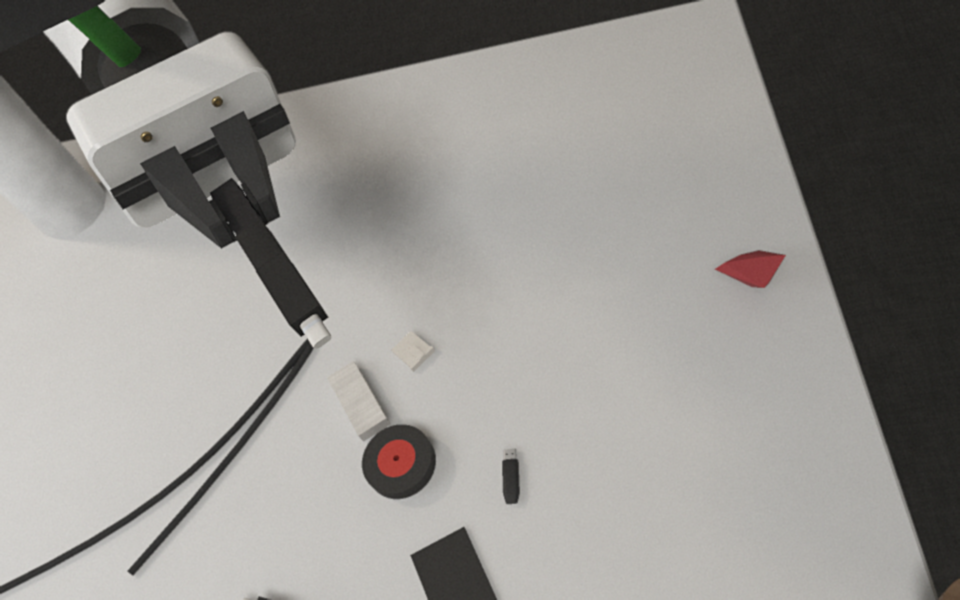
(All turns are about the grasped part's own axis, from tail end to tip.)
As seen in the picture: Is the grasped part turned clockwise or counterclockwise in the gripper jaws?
counterclockwise
